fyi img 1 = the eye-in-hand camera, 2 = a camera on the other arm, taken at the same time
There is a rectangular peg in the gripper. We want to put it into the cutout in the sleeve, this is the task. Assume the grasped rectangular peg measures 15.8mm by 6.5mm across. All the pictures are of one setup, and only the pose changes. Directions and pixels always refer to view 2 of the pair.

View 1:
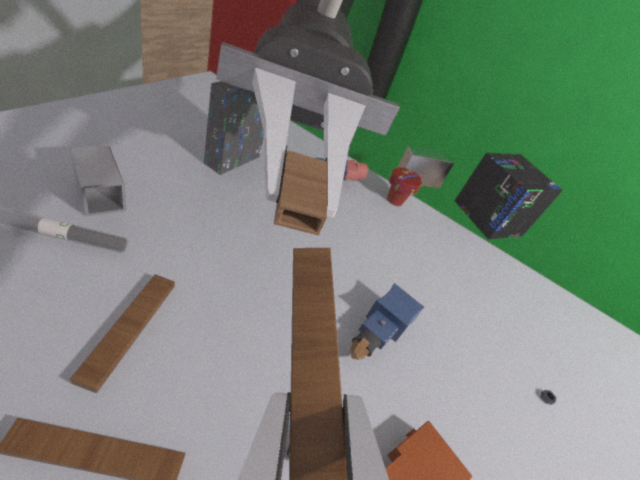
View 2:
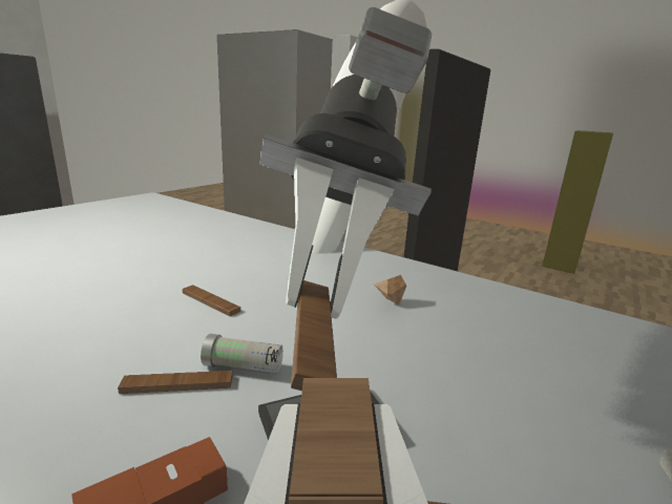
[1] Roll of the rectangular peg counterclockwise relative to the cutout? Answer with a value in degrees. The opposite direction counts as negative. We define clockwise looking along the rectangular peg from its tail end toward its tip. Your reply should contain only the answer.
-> 18
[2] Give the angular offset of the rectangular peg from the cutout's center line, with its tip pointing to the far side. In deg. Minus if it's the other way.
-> -1
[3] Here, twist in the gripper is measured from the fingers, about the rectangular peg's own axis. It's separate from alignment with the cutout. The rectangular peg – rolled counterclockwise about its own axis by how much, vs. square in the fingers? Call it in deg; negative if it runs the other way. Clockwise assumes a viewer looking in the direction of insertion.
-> 1
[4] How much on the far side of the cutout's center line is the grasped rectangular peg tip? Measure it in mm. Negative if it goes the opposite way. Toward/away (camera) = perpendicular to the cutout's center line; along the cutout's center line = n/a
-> 6
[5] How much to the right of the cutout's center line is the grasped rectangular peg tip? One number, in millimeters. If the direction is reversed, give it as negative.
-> -7
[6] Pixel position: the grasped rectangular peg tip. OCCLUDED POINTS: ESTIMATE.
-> (314, 386)
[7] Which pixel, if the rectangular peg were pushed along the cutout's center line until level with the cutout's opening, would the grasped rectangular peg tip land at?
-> (312, 407)

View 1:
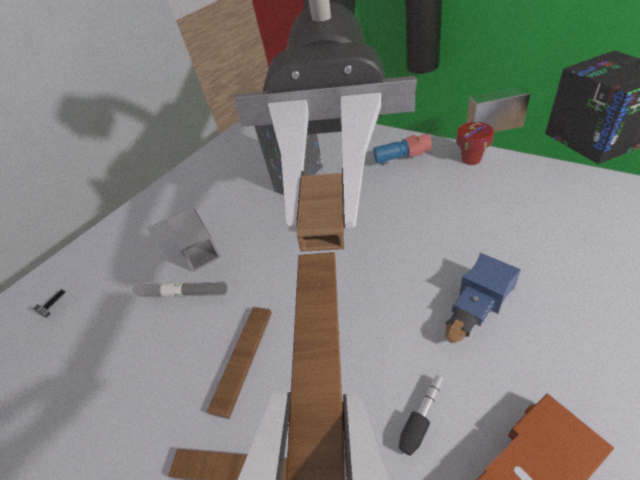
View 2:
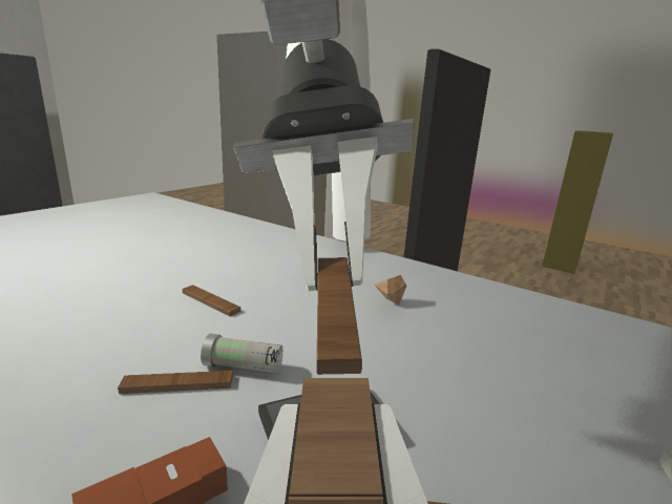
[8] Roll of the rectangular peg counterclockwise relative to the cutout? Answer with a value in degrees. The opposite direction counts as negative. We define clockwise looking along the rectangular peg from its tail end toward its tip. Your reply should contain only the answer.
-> 0
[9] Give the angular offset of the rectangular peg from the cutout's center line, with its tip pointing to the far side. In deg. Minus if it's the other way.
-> 4
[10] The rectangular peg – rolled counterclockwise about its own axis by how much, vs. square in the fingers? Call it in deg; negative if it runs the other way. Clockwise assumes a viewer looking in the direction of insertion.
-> 7
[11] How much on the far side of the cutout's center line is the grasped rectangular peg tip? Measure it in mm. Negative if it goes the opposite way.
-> -2
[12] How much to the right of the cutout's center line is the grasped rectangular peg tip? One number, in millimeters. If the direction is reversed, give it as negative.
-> 1
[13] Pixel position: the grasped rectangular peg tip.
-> (339, 366)
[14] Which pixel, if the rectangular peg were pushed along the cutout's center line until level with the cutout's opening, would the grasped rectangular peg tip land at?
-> (339, 387)

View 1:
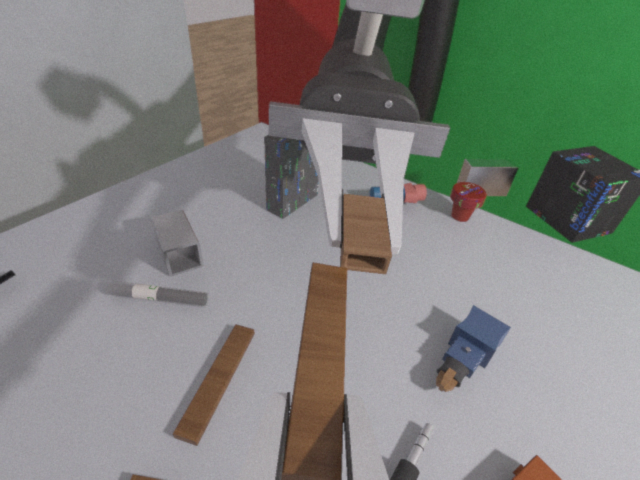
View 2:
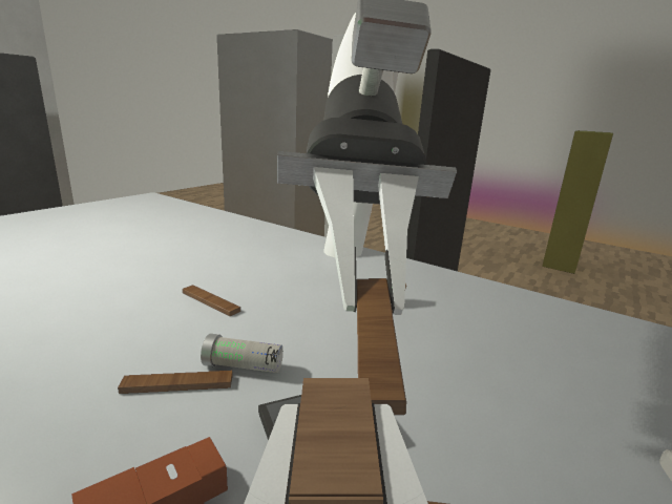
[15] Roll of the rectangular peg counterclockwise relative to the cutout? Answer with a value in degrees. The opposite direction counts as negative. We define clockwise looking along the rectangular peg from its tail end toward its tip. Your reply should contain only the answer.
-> -2
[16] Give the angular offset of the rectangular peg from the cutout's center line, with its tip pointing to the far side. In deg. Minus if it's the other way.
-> 5
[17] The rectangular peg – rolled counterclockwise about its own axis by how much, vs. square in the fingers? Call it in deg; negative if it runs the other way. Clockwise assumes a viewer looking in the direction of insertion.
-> -8
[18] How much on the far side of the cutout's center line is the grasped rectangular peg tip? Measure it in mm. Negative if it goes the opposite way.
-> 8
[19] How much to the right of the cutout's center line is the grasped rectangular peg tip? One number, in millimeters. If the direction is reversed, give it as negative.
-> 15
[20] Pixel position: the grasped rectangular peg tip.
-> (382, 407)
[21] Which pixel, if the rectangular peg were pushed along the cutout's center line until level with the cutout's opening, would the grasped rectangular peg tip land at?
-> (382, 409)

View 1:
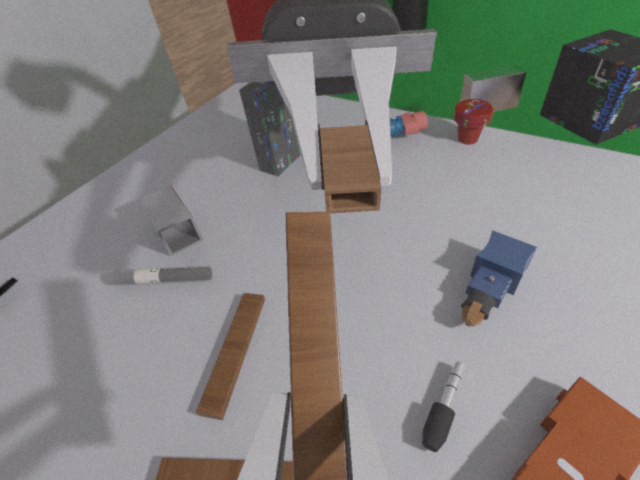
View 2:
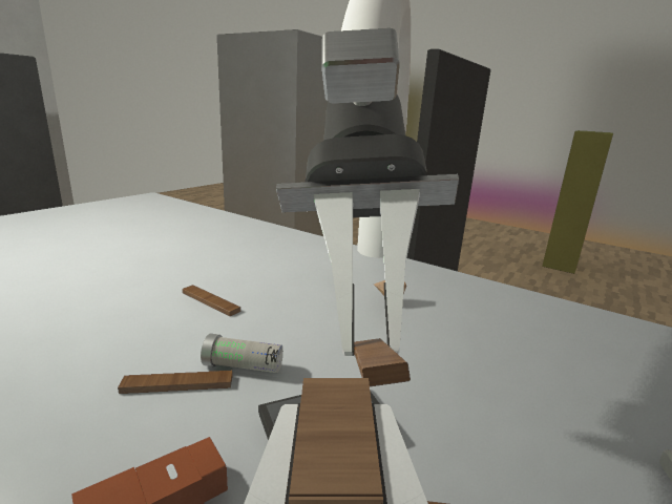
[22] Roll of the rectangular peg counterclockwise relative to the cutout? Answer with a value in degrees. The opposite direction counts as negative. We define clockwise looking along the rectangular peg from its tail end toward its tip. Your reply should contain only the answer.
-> -8
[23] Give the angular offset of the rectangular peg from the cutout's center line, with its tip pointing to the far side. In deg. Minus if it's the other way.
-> -26
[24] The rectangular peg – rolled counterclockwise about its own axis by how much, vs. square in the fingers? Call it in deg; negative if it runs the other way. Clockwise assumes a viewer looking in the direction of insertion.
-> -6
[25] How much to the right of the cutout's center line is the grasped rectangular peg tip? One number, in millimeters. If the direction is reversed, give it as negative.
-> 17
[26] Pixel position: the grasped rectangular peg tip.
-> (386, 374)
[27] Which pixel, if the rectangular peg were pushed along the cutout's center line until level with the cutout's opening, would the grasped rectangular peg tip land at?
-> (389, 389)

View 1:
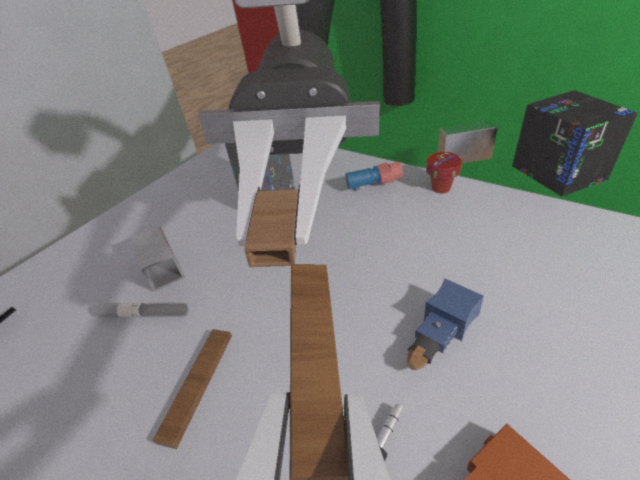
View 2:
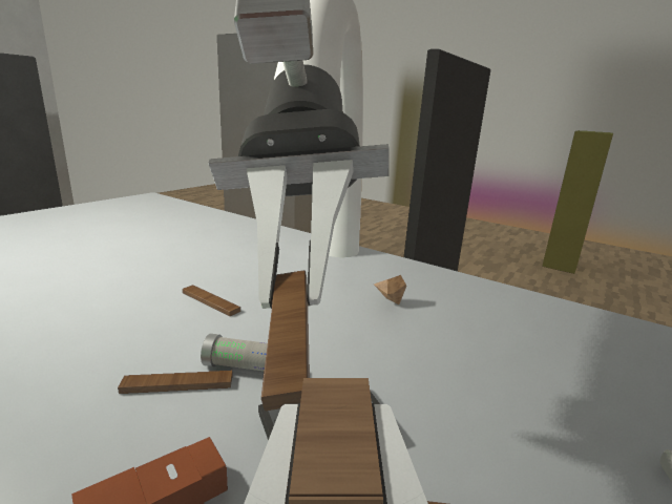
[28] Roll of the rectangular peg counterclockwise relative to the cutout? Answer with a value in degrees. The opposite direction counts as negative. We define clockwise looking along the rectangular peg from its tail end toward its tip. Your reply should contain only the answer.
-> -8
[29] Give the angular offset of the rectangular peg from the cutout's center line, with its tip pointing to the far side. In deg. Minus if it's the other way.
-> 6
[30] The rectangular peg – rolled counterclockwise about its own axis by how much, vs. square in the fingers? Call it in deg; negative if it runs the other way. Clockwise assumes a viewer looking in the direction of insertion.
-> -3
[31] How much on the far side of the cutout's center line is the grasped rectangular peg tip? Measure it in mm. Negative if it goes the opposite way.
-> 7
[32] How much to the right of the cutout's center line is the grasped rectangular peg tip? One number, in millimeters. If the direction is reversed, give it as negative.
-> -16
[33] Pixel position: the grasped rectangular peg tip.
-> (285, 400)
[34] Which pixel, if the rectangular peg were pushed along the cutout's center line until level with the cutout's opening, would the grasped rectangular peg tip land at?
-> (284, 406)

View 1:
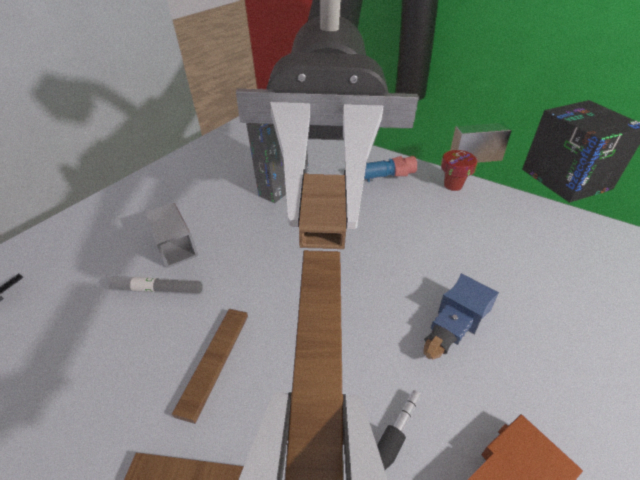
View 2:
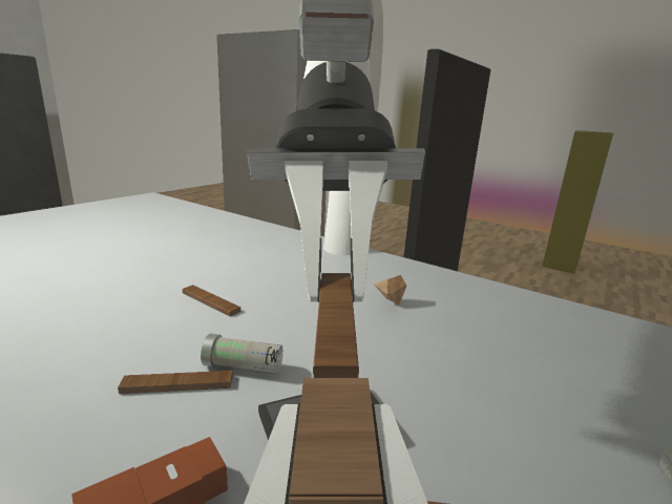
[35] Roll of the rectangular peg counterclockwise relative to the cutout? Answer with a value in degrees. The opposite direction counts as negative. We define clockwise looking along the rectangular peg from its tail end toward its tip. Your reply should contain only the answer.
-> 0
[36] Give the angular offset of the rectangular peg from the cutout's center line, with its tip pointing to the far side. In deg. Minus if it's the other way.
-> 0
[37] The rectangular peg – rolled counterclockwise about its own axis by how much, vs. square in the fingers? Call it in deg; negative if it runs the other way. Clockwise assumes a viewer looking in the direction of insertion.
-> 0
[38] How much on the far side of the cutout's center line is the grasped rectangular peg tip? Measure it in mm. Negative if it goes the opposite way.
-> 0
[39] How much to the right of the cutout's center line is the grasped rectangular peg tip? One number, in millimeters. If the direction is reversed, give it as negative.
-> 0
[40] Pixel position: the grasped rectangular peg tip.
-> (336, 373)
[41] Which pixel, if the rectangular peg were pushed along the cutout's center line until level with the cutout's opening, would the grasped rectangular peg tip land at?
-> (336, 392)
